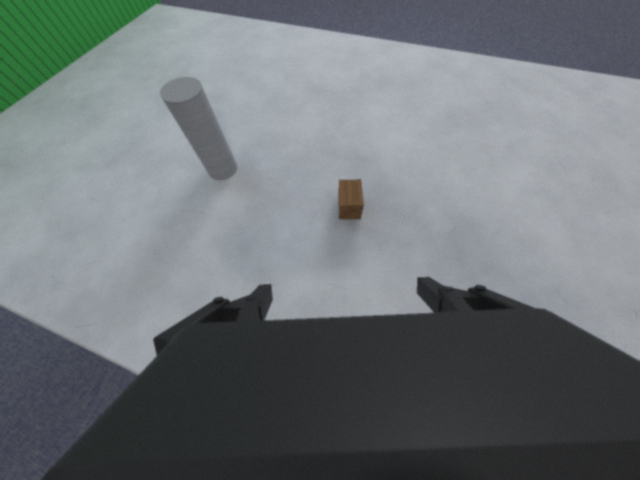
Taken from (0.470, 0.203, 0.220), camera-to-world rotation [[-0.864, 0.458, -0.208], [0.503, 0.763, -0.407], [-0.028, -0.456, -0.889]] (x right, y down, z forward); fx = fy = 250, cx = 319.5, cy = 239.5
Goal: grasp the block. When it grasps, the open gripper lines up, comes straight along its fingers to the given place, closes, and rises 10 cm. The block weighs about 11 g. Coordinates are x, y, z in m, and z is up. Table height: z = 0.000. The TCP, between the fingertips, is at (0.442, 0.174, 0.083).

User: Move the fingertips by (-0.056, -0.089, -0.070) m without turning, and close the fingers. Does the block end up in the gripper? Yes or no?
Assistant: Yes

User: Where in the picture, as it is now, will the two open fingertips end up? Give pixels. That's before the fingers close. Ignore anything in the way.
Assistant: (298, 207) and (379, 204)

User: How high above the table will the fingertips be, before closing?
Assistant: 0.013 m

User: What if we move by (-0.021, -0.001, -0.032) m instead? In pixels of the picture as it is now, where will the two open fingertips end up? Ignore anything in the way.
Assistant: (308, 288) and (424, 283)
